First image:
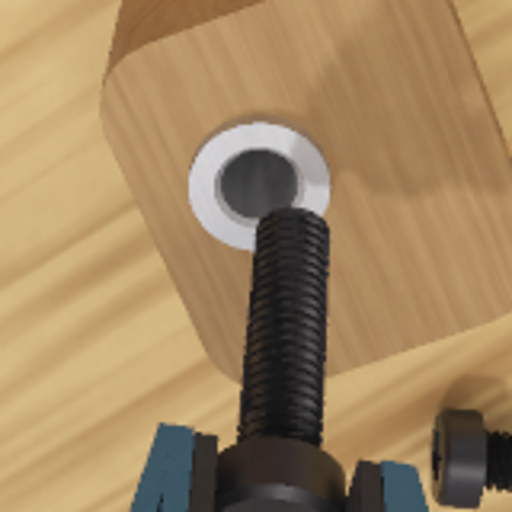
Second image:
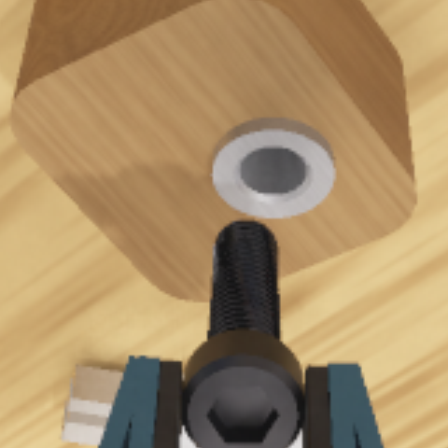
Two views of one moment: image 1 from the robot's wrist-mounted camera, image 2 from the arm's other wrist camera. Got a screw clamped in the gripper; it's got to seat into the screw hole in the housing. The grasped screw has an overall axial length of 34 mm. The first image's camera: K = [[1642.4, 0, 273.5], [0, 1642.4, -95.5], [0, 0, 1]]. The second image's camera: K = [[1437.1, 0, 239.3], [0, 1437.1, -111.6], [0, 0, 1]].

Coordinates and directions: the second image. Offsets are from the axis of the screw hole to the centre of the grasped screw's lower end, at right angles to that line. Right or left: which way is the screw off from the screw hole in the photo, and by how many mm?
Left, 3 mm

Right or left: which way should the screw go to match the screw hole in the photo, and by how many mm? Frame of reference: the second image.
Right, 3 mm

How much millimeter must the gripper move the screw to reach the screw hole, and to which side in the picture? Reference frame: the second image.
3 mm to the right

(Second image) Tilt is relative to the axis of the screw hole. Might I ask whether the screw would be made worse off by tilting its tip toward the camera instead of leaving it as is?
No

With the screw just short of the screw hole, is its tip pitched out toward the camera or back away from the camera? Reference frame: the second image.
Back away from the camera

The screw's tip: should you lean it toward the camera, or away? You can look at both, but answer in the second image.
toward

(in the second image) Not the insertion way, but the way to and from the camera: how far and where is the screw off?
1 mm too far from the camera

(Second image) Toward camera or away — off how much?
1 mm away from the camera.
